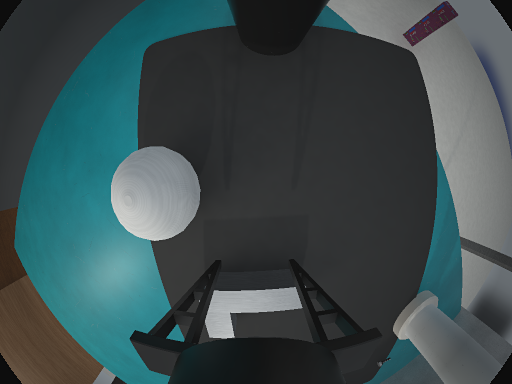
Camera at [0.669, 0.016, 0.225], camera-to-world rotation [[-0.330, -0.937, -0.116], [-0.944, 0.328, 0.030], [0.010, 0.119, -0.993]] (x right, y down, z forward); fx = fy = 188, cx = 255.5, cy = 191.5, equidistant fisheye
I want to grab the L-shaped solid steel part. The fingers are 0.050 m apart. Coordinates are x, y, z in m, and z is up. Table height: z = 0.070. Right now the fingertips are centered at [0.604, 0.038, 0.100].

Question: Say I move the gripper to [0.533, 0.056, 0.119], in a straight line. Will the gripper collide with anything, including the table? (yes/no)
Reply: no
